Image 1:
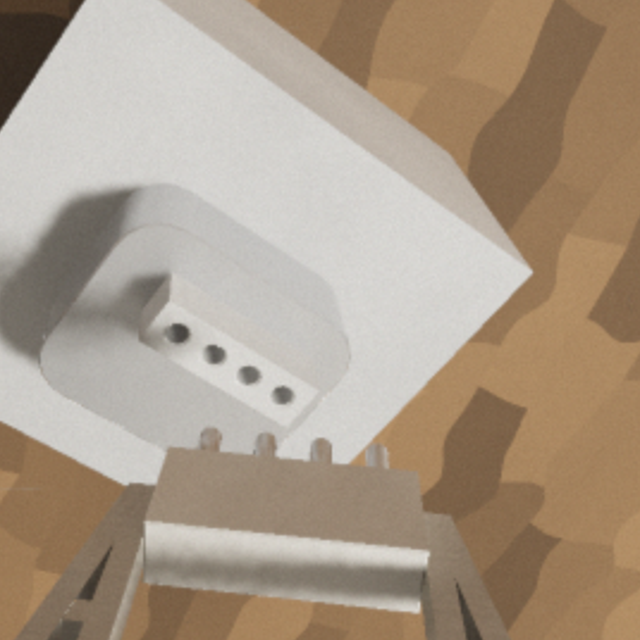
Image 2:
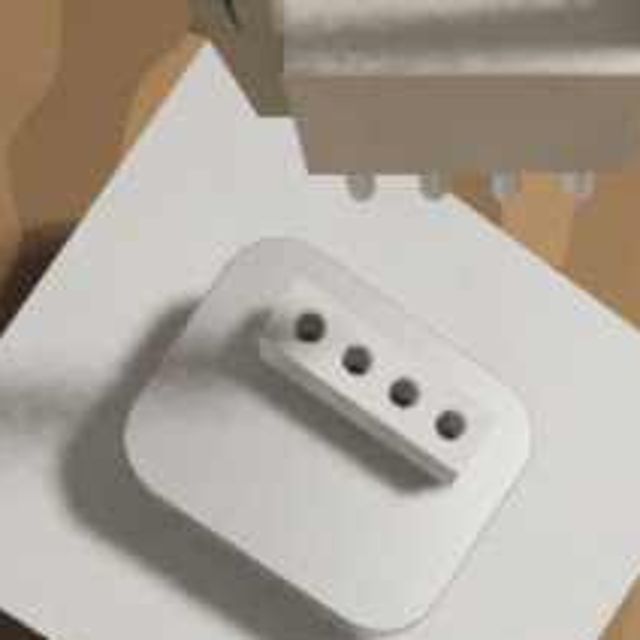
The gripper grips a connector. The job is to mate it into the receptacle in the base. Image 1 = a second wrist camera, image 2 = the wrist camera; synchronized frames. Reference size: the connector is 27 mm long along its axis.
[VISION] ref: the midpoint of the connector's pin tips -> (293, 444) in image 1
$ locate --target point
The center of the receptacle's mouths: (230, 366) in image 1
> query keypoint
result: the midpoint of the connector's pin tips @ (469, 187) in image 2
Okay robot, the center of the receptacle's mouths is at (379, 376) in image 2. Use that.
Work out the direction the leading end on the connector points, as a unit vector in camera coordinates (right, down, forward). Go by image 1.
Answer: [0.08, -0.35, 0.93]
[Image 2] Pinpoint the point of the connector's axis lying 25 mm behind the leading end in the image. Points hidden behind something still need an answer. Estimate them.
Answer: (468, 38)
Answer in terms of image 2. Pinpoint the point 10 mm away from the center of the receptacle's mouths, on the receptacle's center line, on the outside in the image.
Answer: (384, 355)
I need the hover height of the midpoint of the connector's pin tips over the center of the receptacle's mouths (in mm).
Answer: 37 mm
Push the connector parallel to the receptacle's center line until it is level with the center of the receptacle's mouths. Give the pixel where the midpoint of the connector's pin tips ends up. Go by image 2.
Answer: (434, 301)
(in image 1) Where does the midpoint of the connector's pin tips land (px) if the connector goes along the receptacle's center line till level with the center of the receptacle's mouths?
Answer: (276, 317)
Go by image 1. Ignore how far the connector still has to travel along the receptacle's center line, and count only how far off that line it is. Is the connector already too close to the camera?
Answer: Yes
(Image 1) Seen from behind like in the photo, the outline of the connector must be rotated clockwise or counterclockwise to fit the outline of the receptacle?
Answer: clockwise
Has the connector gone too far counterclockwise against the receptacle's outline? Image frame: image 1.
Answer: Yes
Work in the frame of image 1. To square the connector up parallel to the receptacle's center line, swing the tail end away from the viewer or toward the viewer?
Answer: away
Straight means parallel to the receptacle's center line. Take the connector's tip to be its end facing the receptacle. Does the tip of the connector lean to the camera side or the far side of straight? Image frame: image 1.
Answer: It leans to the far side, by 6°.
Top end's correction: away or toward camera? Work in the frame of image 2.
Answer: toward
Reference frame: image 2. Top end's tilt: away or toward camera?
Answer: away
